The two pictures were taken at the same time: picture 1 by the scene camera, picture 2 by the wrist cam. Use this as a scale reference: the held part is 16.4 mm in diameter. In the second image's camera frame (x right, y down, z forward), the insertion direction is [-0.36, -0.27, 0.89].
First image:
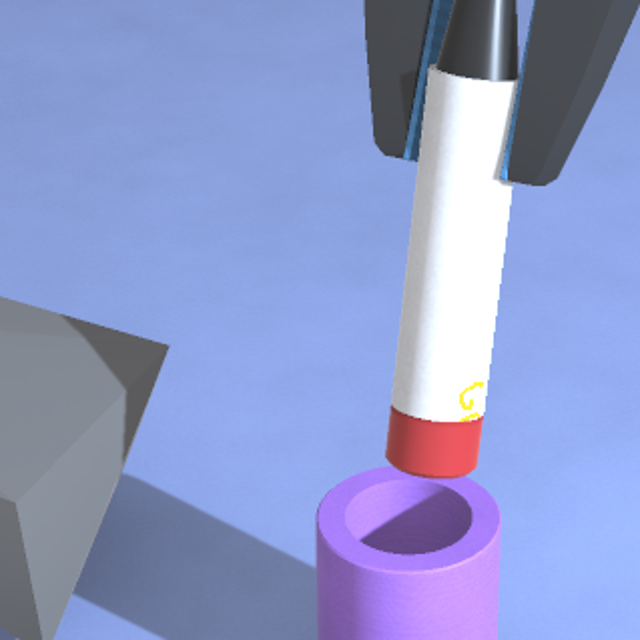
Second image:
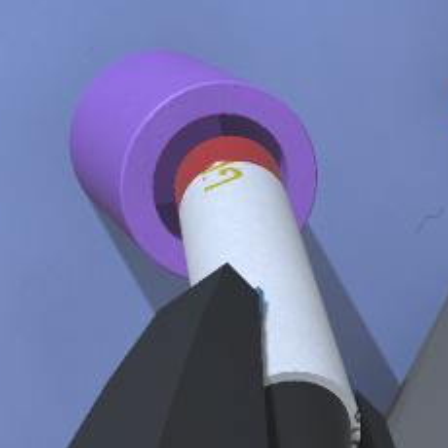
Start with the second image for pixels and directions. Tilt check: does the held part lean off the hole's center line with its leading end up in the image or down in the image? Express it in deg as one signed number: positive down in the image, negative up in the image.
-11.2

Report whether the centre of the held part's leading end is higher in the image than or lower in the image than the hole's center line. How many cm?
0.3 cm higher

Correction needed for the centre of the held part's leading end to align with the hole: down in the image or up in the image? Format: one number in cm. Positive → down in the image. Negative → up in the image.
0.3

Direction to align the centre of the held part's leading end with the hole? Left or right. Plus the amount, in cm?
0.3 cm right

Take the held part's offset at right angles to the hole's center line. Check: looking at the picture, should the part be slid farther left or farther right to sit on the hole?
Farther right

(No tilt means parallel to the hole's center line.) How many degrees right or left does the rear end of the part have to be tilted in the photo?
11.5° right.

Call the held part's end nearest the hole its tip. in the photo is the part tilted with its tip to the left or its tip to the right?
right
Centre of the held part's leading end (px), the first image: [430, 464]
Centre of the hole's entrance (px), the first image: [408, 516]
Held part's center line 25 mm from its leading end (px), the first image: [446, 330]
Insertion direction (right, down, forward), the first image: [-0.04, 0.85, 0.53]
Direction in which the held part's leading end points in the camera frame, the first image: [-0.13, 0.95, 0.29]
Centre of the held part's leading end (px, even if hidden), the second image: [227, 183]
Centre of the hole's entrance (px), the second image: [221, 184]
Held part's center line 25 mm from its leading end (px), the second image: [245, 255]
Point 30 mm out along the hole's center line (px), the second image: [282, 226]
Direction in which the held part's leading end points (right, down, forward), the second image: [-0.15, -0.47, 0.87]
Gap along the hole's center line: 1.2 cm
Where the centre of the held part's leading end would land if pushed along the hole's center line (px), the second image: [204, 167]
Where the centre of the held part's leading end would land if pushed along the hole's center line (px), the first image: [429, 521]

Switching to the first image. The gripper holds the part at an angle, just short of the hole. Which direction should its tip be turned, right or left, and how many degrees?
Right, 5.6 degrees

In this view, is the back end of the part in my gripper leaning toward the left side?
No

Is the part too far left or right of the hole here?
right

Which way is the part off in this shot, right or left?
It's off to the right.
